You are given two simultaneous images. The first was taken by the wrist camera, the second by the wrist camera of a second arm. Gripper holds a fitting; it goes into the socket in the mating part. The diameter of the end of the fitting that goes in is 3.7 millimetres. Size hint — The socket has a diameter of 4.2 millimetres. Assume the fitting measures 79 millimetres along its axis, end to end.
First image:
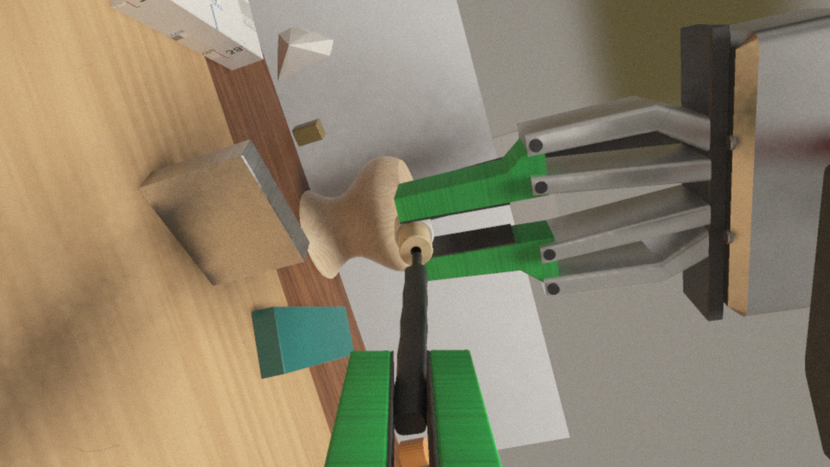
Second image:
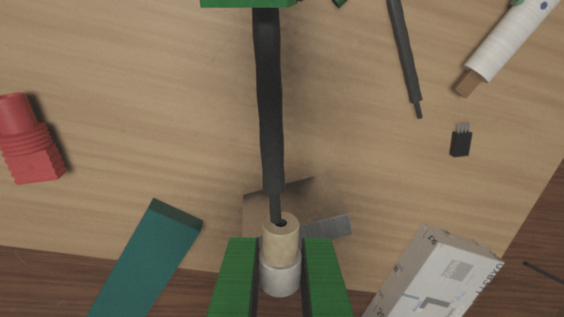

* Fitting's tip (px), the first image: x=417, y=256
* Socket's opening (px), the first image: x=415, y=251
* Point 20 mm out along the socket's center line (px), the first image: x=419, y=276
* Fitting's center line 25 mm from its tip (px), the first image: x=415, y=293
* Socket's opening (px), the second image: x=280, y=222
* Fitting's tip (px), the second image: x=275, y=220
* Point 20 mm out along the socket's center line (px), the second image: x=281, y=171
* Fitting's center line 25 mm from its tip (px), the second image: x=272, y=150
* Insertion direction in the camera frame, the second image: [-0.01, 0.86, 0.51]
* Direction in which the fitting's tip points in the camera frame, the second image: [0.04, 0.90, 0.44]
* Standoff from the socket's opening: 0.9 mm
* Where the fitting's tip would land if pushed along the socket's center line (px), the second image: x=275, y=222
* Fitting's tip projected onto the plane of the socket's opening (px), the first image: x=417, y=255
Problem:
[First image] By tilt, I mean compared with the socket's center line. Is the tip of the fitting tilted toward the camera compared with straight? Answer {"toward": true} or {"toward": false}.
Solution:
{"toward": true}
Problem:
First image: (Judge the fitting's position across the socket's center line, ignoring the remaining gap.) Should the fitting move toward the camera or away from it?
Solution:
toward
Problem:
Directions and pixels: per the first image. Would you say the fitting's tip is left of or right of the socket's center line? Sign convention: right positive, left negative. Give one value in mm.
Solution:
+0.2
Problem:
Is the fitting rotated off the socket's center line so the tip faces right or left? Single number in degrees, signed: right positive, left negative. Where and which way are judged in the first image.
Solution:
+5
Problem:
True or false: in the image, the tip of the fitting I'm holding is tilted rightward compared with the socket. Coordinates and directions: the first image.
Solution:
True
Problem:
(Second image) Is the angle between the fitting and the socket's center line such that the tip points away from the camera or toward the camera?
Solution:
Toward
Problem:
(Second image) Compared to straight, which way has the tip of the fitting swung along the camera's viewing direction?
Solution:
Toward the camera
